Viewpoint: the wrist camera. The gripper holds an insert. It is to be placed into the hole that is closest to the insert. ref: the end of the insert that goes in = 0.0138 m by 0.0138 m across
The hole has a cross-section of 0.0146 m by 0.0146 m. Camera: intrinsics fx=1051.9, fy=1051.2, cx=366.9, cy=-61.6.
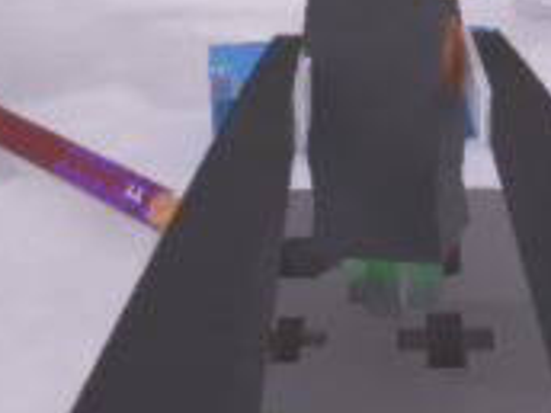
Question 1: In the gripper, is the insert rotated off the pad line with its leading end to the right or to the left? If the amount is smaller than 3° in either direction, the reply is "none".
none
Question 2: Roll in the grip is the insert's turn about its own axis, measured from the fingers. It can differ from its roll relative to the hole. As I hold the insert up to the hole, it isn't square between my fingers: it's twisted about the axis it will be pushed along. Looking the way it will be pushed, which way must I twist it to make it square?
Counterclockwise
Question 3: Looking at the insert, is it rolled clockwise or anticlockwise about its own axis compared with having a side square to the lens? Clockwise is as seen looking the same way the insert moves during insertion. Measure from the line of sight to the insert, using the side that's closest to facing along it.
clockwise
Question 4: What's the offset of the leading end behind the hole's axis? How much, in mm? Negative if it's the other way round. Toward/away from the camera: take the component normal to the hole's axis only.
0
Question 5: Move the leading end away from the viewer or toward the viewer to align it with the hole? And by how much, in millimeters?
0 mm
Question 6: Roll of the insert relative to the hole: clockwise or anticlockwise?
clockwise
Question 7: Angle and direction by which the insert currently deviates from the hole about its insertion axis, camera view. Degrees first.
14° clockwise
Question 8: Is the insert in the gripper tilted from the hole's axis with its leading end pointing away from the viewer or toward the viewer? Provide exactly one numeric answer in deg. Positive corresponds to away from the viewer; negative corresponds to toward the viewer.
-11
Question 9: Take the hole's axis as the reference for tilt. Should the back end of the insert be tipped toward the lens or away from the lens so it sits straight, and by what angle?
Toward the lens, 11°
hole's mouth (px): (445, 339)
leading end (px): (395, 301)
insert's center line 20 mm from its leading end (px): (391, 169)
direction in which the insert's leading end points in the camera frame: [0.04, 1.00, 0.02]
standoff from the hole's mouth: 6 mm
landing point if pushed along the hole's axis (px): (396, 338)
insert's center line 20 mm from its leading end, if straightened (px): (393, 178)
